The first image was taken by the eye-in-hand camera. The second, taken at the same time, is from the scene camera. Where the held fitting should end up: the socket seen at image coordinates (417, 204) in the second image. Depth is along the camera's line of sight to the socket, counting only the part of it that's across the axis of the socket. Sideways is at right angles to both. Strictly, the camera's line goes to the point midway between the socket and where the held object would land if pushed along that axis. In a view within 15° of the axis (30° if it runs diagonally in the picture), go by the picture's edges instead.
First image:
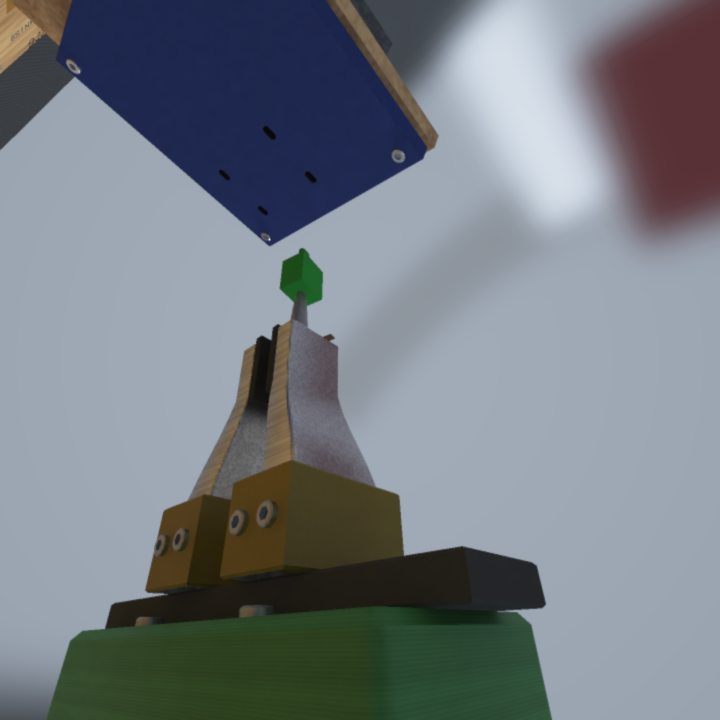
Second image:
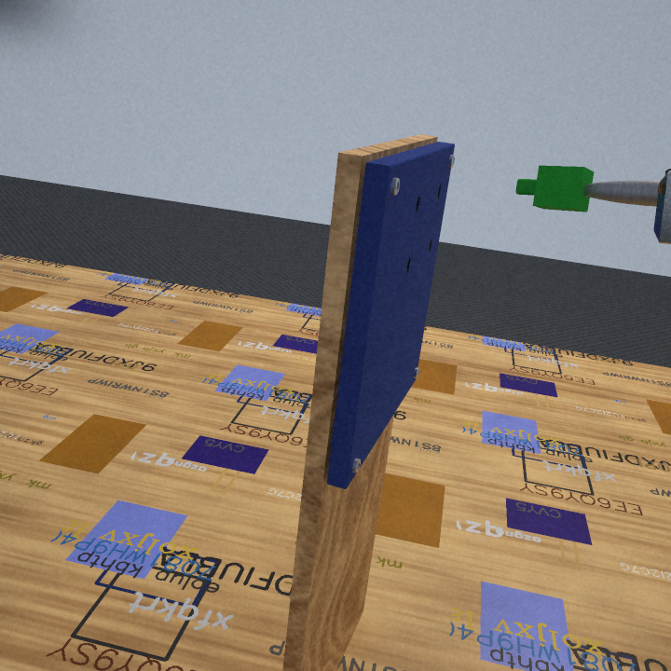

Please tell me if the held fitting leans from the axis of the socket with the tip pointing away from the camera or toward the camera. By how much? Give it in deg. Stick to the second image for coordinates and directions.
away, 20°
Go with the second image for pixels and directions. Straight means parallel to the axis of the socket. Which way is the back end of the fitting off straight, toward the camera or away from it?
Toward the camera, by 20°.
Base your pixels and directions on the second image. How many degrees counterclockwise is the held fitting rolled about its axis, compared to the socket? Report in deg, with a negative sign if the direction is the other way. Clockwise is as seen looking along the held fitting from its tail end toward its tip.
-12
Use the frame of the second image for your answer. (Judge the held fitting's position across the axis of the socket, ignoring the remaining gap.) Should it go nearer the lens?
No
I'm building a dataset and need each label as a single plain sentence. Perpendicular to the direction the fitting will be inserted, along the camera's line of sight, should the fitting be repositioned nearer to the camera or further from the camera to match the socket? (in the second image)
It should be repositioned further from the camera.
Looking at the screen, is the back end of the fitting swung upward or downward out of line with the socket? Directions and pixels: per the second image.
upward
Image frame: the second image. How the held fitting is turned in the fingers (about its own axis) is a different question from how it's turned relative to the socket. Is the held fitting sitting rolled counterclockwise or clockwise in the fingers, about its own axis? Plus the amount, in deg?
clockwise, 12°
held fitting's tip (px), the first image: (304, 252)
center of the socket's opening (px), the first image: (310, 177)
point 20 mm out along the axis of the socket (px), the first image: (289, 215)
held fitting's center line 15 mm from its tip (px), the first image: (301, 284)
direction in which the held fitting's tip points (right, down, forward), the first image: [-0.03, -0.83, 0.56]
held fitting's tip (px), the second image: (518, 186)
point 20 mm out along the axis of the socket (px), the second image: (483, 215)
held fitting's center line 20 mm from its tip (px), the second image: (588, 190)
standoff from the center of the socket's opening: 28.3 mm
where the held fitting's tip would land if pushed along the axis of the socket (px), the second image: (422, 171)
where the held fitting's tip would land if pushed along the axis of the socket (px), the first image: (331, 196)
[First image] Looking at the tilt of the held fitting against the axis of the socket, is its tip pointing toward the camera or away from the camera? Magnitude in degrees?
away, 15°
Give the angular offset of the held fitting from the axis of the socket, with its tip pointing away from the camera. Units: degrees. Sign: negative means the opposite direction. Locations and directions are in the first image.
15
